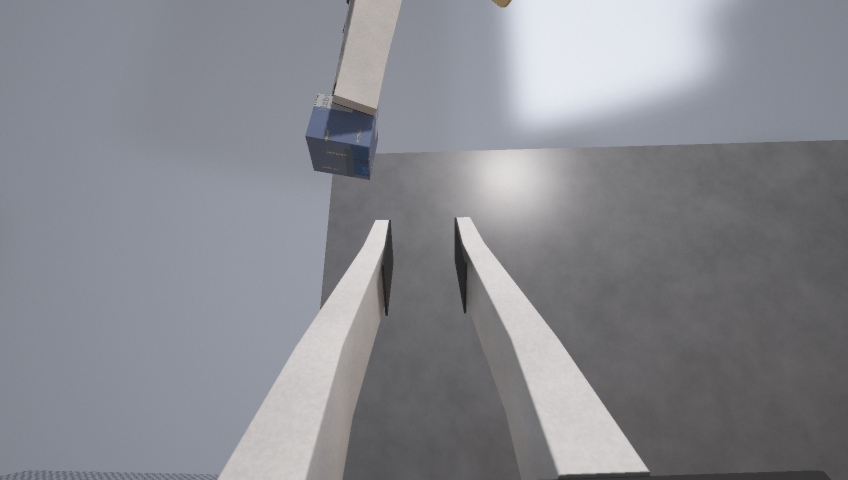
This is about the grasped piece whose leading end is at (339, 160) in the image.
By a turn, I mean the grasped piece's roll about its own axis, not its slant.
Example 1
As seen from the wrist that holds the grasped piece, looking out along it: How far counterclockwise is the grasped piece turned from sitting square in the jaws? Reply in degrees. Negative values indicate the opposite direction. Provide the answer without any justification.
-15.1
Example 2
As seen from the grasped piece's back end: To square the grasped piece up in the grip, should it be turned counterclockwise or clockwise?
counterclockwise
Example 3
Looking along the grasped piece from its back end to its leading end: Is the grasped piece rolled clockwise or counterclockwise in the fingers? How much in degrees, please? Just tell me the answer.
15.1° clockwise
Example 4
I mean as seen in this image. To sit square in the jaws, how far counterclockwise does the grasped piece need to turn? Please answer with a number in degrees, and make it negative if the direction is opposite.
-15.1
